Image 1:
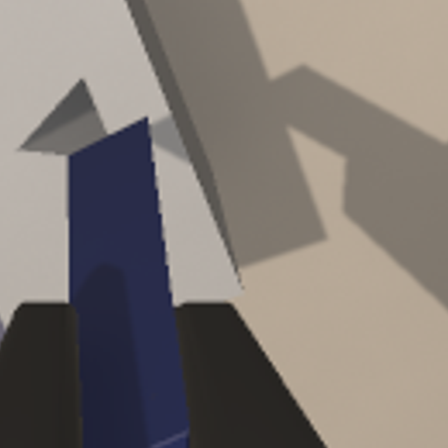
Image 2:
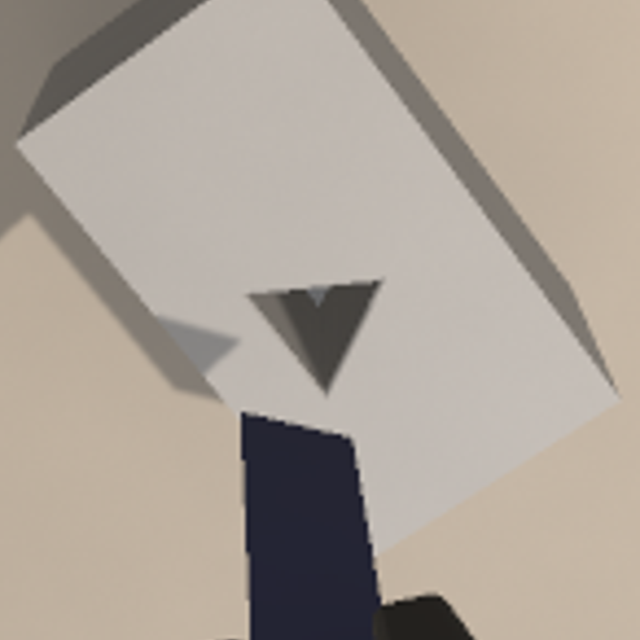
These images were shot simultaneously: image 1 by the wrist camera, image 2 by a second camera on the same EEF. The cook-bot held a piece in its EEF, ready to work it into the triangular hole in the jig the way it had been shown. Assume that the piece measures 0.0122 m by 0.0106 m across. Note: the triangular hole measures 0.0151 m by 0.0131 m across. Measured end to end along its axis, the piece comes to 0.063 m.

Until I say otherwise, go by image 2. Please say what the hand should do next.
Swing the piece's tail end 2 deg left, pivoting on its tip. Twist it 22 deg counterclockwise, as seen from its tail end. Shift the piece 4 mm right and 7 mm toward the camera. Then guide it straight in.
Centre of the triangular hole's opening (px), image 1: (73, 131)
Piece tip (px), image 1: (119, 155)
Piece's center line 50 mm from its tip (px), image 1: (140, 392)
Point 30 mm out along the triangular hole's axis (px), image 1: (83, 245)
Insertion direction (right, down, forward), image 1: [-0.02, -0.42, 0.91]
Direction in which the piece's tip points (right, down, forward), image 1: [0.01, -0.40, 0.92]
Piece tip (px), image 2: (287, 452)
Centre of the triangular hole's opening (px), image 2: (317, 324)
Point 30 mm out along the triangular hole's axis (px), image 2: (325, 438)
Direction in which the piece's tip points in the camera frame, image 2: [-0.01, -0.36, 0.93]
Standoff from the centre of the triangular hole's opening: 18 mm
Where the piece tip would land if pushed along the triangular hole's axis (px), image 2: (285, 384)
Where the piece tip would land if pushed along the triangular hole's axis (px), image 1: (110, 93)
